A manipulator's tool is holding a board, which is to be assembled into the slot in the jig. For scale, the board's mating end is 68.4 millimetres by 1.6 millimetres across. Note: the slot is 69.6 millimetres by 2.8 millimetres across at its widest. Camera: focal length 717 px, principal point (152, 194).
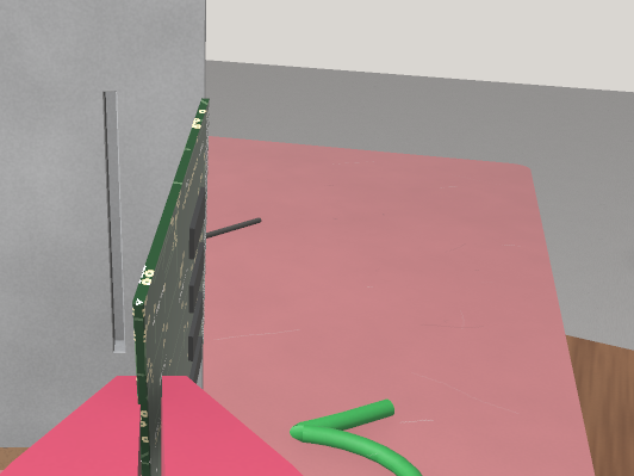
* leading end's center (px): (202, 233)
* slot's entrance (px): (114, 230)
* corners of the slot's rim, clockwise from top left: (103, 93), (115, 93), (124, 351), (113, 351)
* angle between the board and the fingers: 19°
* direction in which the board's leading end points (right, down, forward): [0.21, -0.56, 0.80]
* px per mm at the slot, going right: 4.0
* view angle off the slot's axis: 22°
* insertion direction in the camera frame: [0.00, -0.33, 0.94]
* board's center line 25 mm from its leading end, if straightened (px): (211, 282)
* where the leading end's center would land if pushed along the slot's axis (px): (199, 210)
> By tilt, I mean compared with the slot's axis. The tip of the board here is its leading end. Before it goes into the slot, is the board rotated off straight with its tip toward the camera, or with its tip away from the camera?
It's rotated with its tip toward the camera.
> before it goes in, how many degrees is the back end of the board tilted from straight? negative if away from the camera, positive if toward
-15°
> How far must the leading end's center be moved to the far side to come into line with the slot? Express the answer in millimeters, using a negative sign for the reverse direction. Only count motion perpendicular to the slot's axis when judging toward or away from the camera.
5.1
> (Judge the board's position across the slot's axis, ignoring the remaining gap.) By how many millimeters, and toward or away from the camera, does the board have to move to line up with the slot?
5.1 mm away from the camera.
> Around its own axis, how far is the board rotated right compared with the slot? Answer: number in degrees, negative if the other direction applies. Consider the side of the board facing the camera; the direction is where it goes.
1
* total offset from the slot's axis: 21.6 mm
